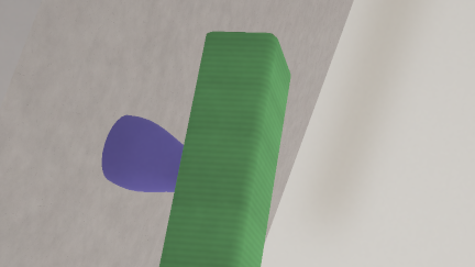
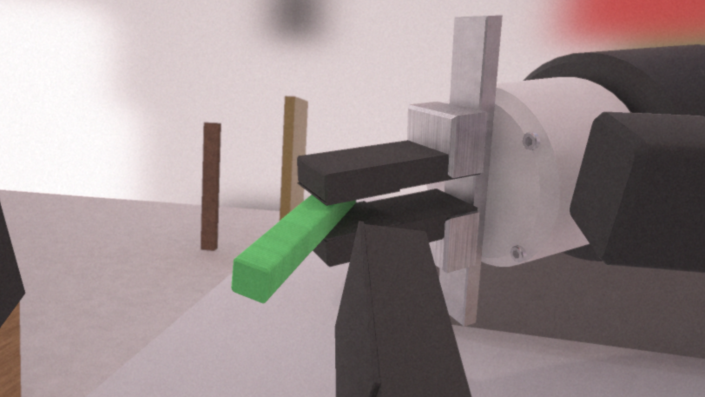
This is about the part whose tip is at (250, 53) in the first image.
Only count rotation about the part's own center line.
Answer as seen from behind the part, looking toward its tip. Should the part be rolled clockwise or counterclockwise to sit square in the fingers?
Clockwise
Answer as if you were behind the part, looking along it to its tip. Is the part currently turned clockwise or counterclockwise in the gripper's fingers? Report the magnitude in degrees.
10.3° counterclockwise
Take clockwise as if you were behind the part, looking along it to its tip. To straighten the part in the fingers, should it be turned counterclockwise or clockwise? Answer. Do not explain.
Clockwise
